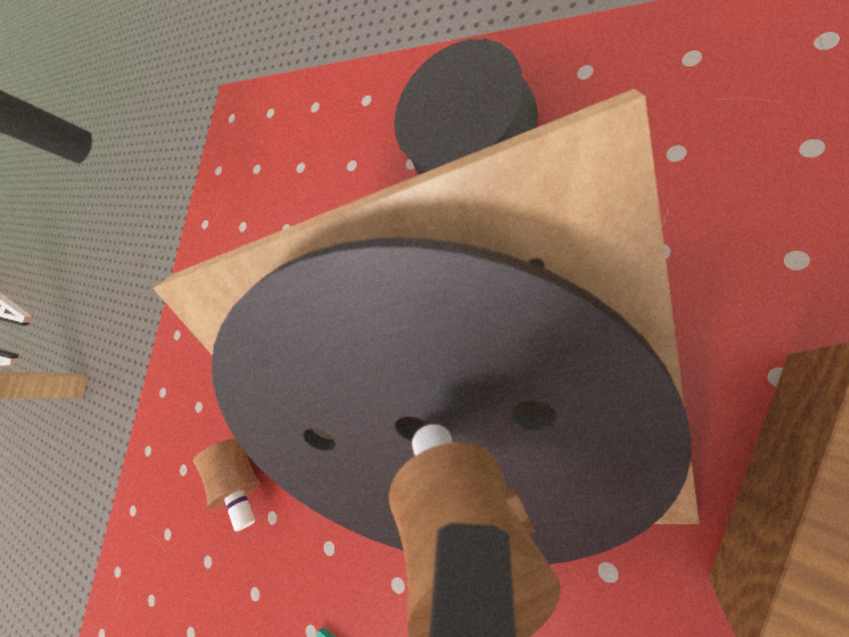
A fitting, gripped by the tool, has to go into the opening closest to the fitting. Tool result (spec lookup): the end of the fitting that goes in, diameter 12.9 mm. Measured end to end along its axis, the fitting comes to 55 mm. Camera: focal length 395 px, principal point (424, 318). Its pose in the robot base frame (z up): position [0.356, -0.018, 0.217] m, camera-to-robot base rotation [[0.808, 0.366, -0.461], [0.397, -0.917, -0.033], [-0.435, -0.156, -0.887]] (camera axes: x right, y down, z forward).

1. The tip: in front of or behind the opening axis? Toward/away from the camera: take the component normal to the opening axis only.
In front
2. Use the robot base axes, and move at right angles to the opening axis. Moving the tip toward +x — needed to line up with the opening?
No
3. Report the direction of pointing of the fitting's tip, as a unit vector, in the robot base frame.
[-0.71, 0.24, -0.66]
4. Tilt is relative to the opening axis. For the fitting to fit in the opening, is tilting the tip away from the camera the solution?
No
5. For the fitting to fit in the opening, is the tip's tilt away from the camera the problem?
Yes
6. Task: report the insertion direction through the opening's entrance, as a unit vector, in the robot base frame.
[-0.40, 0.59, -0.70]
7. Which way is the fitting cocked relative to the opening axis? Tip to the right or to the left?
Left
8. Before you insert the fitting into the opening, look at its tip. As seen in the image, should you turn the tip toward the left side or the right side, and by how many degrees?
The right side, 21 degrees
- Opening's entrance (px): (413, 429)
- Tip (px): (431, 439)
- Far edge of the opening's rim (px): (410, 440)
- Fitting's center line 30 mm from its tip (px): (455, 513)
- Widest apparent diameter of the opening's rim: 38 px
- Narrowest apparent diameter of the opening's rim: 23 px
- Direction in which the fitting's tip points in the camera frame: [-0.20, -0.38, 0.90]
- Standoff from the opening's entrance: 5.1 mm
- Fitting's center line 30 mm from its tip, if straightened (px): (409, 529)
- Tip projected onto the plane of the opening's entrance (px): (434, 427)
